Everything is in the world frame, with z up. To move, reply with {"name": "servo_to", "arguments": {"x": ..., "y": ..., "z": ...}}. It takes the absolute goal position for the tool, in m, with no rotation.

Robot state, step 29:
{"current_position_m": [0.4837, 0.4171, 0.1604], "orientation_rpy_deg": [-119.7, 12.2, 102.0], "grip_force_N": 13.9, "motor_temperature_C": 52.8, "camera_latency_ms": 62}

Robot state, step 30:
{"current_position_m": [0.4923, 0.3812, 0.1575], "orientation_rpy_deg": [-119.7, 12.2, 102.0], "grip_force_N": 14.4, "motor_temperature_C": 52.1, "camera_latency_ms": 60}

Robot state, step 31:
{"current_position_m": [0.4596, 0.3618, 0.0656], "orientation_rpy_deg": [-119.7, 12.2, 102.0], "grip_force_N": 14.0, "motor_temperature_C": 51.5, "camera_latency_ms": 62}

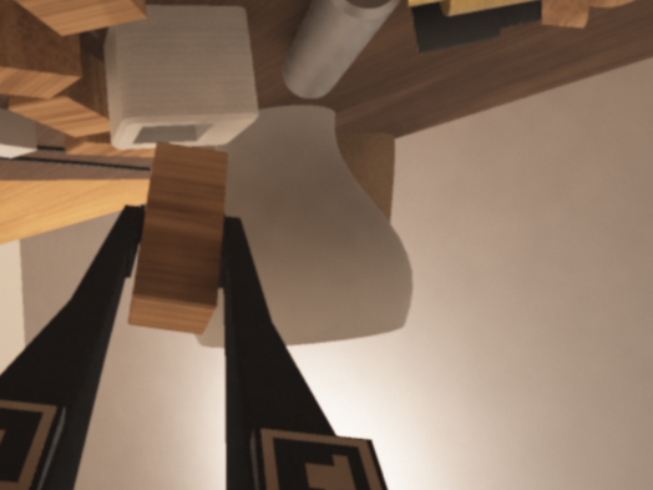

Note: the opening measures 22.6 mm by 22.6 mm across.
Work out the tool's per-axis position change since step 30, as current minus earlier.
[-0.0327, -0.0194, -0.0919]
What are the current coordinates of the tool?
[0.4596, 0.3618, 0.0656]
